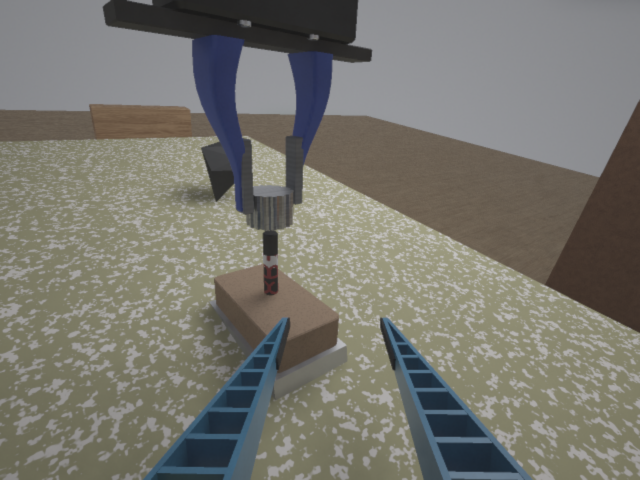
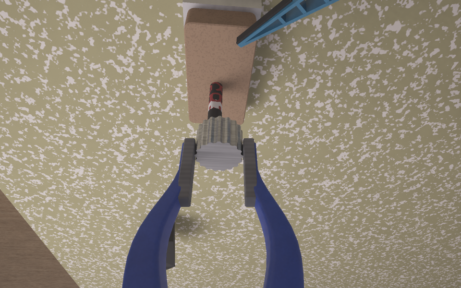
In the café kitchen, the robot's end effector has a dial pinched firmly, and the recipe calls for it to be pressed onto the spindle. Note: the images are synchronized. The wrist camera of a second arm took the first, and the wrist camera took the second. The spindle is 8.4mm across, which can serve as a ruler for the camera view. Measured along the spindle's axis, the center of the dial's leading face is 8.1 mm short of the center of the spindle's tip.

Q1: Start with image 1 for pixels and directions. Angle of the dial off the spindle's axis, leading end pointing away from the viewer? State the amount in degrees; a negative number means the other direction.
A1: 0.0

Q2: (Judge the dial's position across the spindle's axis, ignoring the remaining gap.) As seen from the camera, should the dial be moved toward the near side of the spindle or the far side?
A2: far

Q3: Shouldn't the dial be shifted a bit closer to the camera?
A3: No
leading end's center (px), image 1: [269, 222]
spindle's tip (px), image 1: [270, 232]
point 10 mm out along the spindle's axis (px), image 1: [269, 215]
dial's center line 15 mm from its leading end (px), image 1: [269, 194]
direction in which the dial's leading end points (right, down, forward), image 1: [-0.04, 0.92, 0.38]
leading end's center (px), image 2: [219, 132]
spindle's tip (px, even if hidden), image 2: [214, 128]
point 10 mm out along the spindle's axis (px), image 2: [213, 141]
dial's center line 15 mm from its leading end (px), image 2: [219, 154]
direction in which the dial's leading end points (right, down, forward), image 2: [0.00, -0.77, 0.64]
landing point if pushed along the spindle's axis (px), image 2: [220, 121]
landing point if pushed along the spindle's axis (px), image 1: [270, 236]
